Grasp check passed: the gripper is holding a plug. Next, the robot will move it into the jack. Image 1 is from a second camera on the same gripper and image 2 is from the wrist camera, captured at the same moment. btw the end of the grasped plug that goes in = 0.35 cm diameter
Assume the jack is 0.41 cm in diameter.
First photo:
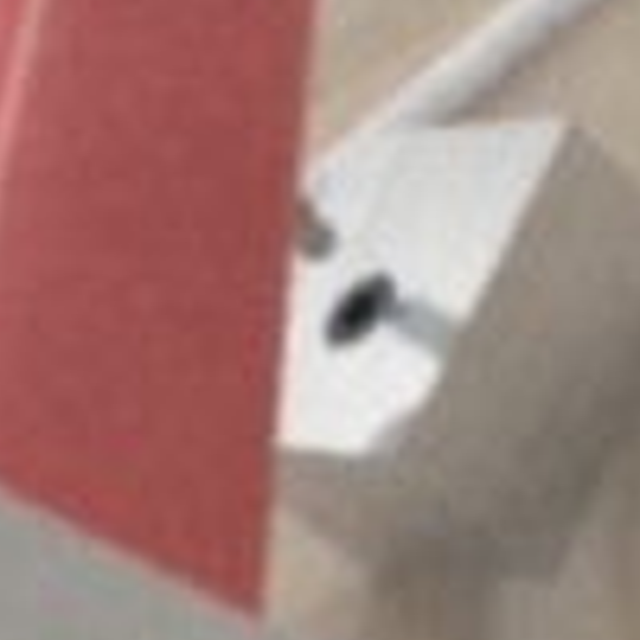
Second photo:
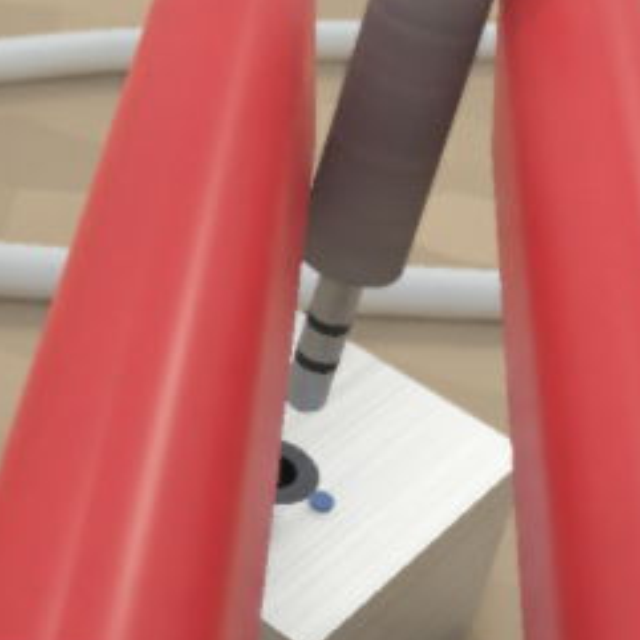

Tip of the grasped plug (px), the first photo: (326, 250)
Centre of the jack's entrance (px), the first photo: (359, 310)
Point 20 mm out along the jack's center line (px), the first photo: (190, 160)
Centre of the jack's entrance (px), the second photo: (272, 470)
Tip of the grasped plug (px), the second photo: (302, 402)
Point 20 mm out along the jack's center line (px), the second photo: (327, 257)
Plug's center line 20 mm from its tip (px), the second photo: (371, 187)
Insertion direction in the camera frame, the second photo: [-0.23, 0.90, 0.36]
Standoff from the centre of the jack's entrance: 5.6 mm
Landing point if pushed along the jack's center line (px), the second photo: (287, 459)
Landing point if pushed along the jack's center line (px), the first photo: (371, 290)
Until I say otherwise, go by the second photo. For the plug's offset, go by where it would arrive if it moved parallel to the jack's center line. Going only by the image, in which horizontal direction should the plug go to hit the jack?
Leftward
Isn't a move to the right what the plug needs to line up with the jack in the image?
No
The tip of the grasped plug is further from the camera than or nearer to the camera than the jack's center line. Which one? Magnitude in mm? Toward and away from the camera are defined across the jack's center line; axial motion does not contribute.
Further, 1.8 mm
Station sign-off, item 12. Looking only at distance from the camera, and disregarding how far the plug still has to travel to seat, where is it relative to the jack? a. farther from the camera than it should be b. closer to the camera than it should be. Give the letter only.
a
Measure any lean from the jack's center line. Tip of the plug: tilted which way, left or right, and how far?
2° to the left
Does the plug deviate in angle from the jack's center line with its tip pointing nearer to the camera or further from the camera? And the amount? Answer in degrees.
0°
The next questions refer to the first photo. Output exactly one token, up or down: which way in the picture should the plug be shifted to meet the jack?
down
